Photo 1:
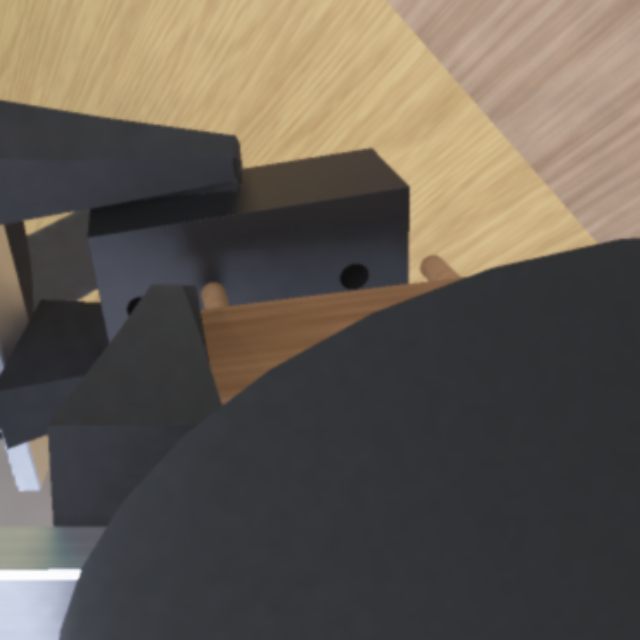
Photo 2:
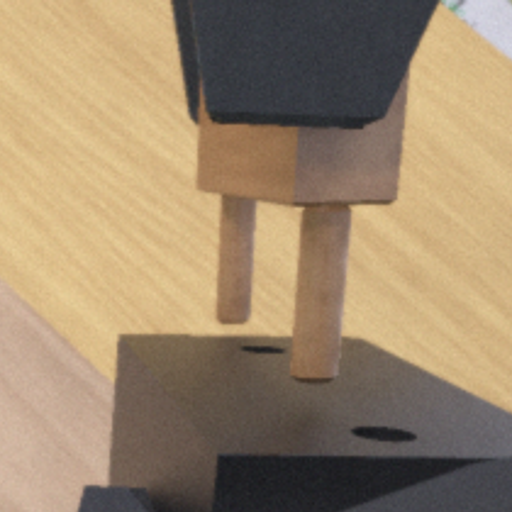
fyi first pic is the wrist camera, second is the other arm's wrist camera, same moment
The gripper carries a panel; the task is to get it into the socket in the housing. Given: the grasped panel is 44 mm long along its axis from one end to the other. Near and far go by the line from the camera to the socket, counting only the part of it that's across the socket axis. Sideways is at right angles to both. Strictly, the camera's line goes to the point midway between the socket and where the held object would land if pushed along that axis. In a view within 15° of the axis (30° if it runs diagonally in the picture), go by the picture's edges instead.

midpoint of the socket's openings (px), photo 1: (246, 293)
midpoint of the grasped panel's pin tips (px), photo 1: (321, 278)
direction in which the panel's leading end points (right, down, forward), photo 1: [-0.04, -0.45, 0.89]
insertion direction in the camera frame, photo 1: [-0.03, -0.50, 0.87]
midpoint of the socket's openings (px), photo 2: (313, 384)
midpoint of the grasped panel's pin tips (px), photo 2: (267, 347)
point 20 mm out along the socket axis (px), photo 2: (342, 171)
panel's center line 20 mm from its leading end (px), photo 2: (279, 153)
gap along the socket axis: 1.3 mm
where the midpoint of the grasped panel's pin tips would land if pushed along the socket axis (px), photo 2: (265, 359)
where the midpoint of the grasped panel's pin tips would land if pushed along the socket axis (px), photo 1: (319, 275)
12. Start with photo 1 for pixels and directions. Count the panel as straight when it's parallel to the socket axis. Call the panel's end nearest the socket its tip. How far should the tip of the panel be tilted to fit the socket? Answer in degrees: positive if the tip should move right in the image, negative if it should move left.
+2°
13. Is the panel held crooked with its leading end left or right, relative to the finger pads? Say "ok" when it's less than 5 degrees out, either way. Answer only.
ok
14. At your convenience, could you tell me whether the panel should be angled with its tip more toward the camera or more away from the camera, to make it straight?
Toward
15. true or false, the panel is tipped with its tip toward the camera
false
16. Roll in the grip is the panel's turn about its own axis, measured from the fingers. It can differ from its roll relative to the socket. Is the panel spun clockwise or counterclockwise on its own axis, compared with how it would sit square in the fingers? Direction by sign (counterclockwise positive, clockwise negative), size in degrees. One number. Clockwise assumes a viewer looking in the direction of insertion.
8
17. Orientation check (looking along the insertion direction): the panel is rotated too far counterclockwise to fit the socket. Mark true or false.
False
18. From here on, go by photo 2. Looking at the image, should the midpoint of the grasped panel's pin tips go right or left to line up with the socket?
right
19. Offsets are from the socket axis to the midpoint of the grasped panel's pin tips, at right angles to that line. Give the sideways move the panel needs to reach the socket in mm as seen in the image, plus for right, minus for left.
+5.1 mm
